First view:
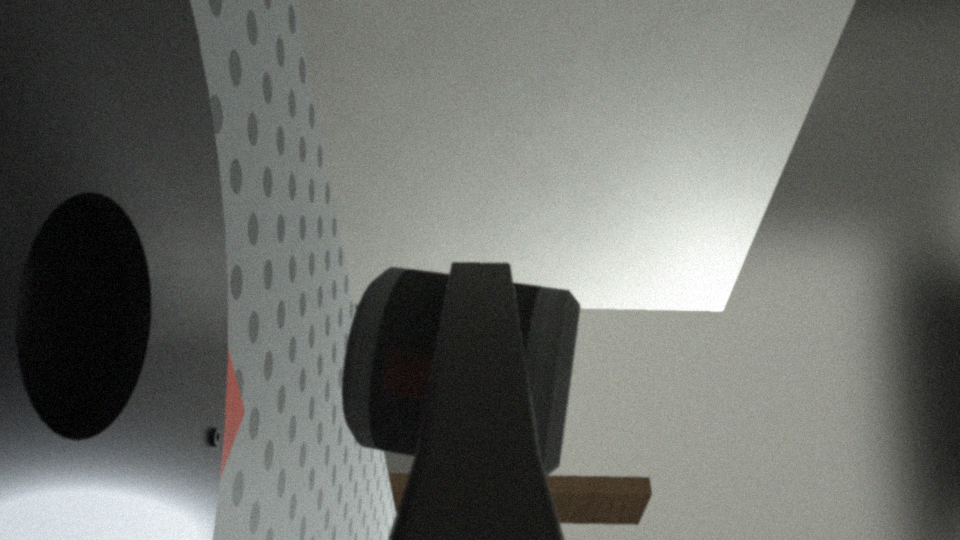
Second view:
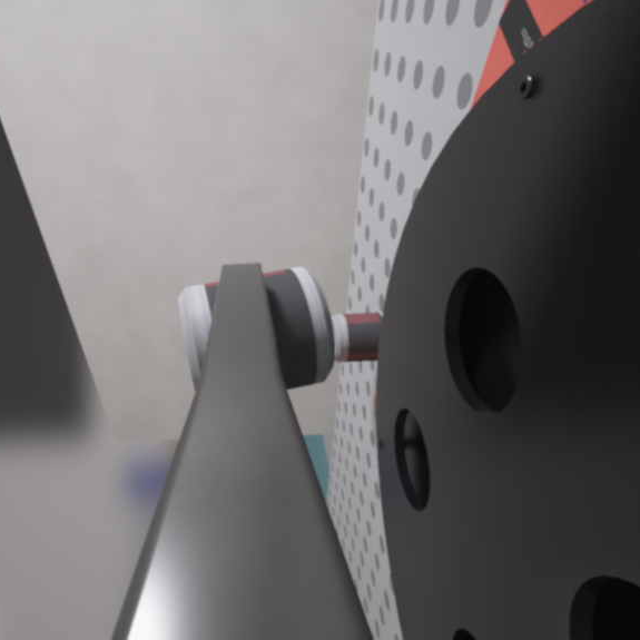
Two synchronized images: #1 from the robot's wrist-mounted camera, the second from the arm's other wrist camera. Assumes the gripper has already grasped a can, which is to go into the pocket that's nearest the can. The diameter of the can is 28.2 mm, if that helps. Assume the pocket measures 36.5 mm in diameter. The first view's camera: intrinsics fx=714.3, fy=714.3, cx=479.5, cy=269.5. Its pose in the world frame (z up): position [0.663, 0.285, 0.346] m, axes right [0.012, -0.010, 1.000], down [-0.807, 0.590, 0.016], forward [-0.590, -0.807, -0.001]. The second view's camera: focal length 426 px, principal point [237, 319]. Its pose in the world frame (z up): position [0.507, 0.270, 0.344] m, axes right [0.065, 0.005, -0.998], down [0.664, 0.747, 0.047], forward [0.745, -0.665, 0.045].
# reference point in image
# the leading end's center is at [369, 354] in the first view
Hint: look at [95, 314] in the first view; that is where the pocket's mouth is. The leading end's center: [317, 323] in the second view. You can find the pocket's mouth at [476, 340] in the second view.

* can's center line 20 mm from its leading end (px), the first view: [494, 373]
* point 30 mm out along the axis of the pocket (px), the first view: [296, 318]
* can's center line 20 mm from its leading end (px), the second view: [236, 338]
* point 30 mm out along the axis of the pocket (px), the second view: [355, 345]
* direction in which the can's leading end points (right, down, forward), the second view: [0.98, -0.18, 0.08]
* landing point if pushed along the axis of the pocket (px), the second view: [486, 315]
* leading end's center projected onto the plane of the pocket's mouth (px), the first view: [114, 350]
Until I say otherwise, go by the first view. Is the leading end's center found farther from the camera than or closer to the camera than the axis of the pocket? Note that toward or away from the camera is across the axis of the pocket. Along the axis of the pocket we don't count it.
farther
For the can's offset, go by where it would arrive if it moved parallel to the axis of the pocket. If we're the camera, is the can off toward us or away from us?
away from us
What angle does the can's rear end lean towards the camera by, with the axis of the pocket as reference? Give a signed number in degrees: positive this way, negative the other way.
8
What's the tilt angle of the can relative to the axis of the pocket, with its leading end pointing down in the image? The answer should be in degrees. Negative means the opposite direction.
-7
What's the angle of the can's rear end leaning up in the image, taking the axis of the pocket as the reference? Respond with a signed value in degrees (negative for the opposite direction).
-7
